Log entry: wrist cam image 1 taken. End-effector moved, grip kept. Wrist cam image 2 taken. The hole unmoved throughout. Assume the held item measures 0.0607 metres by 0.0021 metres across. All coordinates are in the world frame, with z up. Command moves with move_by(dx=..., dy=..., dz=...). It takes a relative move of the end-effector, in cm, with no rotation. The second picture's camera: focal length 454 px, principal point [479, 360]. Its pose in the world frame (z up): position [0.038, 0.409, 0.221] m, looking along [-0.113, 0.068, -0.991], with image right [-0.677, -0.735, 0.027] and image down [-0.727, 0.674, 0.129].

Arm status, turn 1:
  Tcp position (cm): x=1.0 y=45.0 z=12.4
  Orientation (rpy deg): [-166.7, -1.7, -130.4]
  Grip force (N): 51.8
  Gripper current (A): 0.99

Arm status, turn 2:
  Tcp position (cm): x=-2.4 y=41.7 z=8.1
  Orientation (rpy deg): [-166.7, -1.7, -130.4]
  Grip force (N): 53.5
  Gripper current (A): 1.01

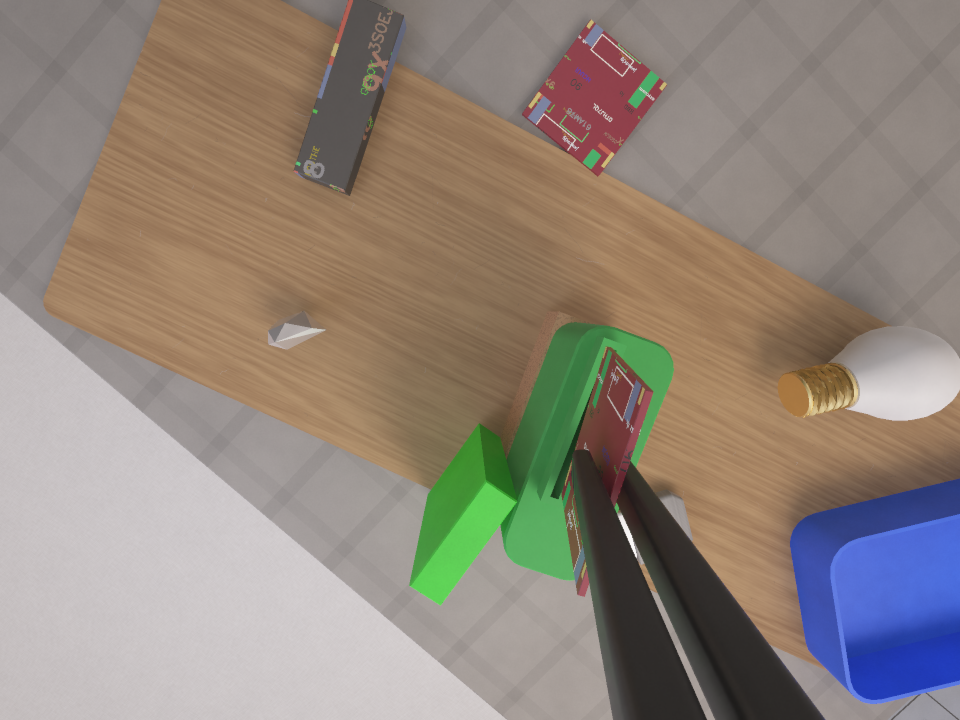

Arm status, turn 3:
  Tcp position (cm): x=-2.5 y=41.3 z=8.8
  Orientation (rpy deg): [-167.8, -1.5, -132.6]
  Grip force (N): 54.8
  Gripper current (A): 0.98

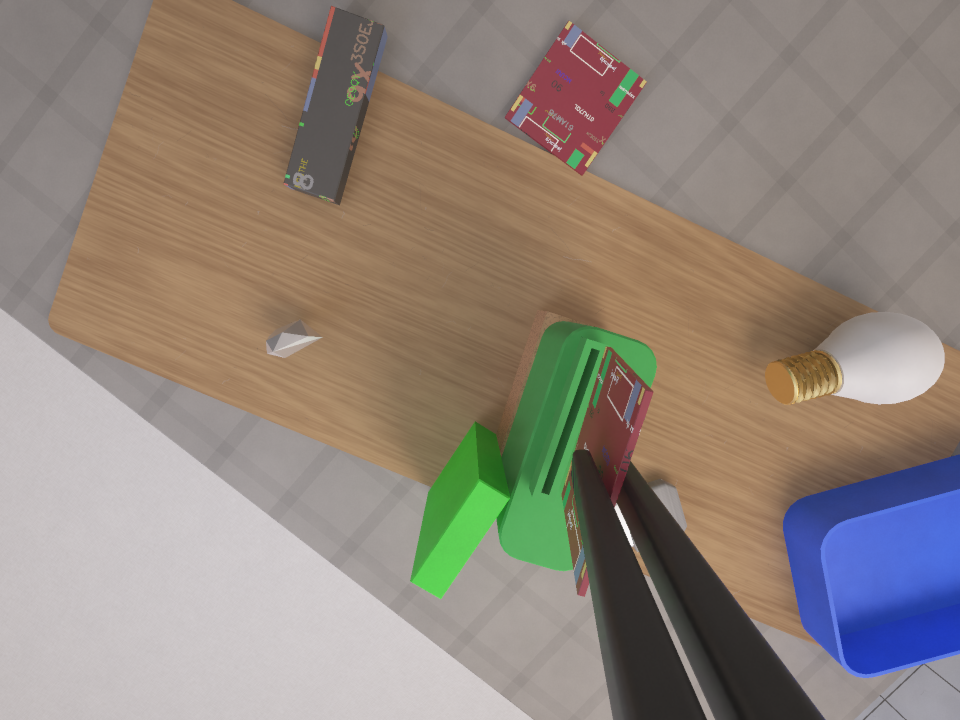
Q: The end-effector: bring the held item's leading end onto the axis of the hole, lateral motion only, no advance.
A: move_by(dx=0.0, dy=0.4, dz=0.0)

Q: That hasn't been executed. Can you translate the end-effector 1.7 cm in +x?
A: move_by(dx=1.7, dy=0.0, dz=0.0)
